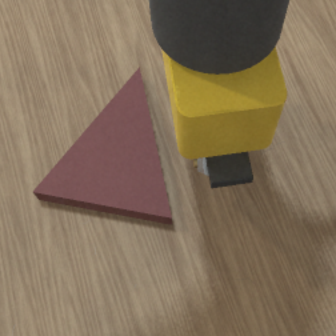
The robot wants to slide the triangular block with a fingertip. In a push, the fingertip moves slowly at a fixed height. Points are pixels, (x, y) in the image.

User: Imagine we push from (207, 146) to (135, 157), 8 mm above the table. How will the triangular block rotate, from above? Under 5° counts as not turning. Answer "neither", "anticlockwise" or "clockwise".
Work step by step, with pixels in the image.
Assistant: In the image, it goes mostly left.
The center of mass is at (116, 160).
The push's line passes through the center of mass.
Pushing left, through the center of mass, slides it with almost no turn.
Answer: neither
